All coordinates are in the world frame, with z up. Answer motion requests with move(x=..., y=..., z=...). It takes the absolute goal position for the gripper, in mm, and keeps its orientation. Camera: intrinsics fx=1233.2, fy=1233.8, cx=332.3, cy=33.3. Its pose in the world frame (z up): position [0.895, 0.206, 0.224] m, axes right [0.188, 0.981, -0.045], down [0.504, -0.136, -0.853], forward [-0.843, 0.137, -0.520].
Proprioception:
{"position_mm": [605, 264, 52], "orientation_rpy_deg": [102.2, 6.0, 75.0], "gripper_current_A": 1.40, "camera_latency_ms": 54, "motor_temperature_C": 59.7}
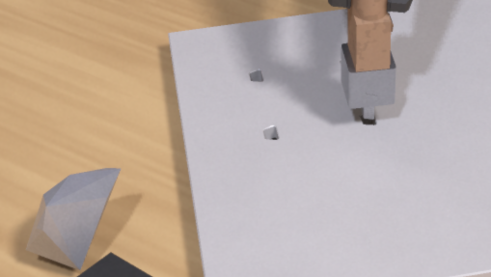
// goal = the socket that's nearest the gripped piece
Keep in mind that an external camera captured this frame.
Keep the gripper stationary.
move(x=605, y=264, z=52)
